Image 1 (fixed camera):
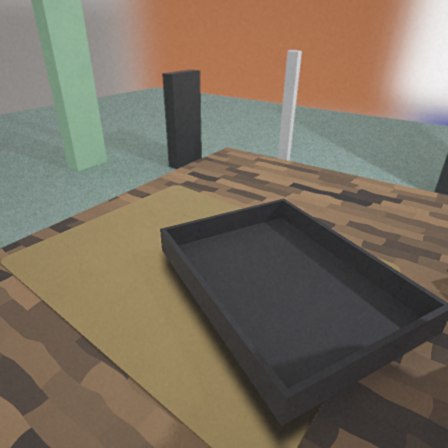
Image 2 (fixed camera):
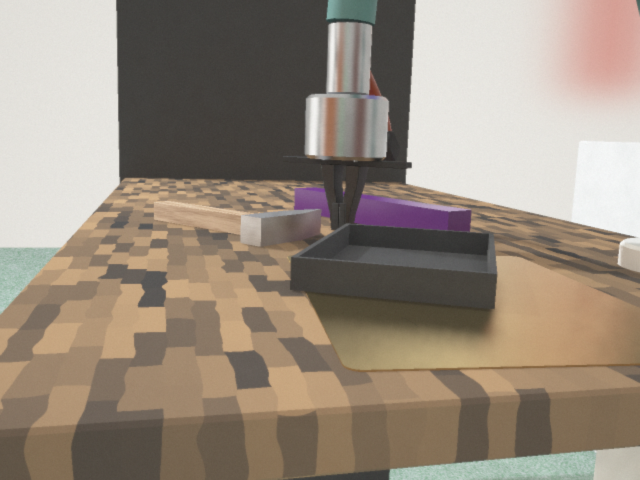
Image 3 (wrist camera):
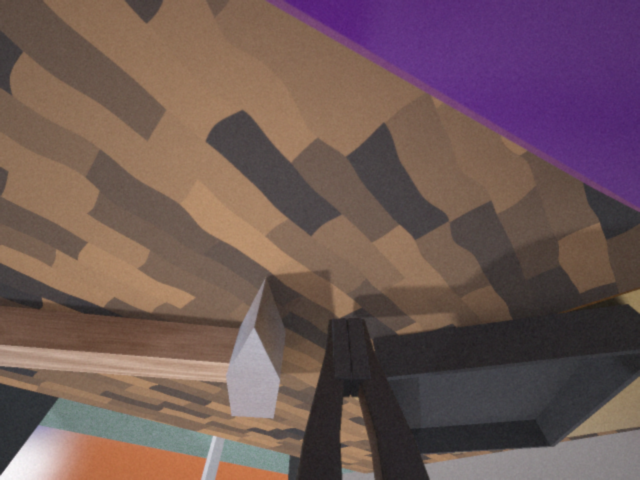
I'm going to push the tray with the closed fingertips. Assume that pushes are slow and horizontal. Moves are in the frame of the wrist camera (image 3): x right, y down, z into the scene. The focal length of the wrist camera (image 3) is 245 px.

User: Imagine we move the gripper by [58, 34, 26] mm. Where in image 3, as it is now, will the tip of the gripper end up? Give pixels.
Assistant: [435, 368]

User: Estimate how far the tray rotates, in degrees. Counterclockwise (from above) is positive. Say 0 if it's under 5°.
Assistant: 0

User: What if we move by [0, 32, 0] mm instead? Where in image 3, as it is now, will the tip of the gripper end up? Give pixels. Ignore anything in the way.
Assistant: [346, 391]

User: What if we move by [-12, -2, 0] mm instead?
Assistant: [322, 325]
